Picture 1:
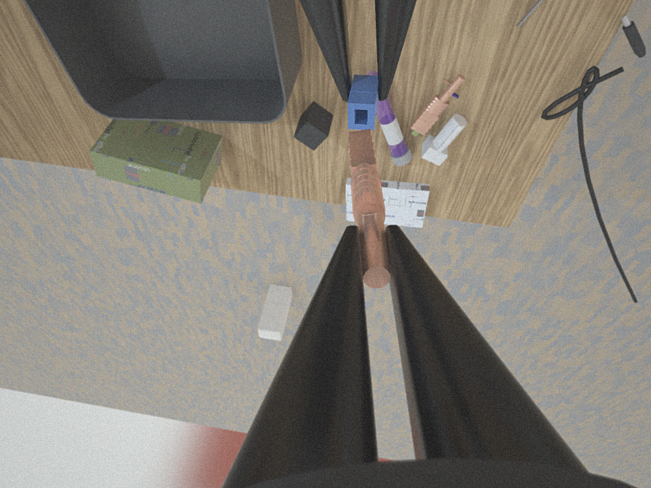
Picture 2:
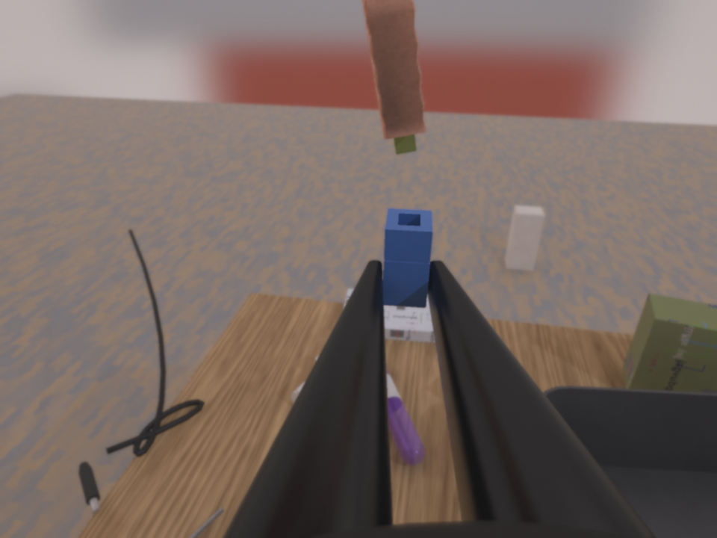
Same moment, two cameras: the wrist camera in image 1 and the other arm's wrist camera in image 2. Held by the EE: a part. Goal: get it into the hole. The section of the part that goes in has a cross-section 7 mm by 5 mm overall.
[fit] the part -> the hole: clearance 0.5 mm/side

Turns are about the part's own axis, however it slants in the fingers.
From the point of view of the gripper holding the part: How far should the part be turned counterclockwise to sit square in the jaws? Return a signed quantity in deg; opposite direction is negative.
-8
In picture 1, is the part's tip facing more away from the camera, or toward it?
Away
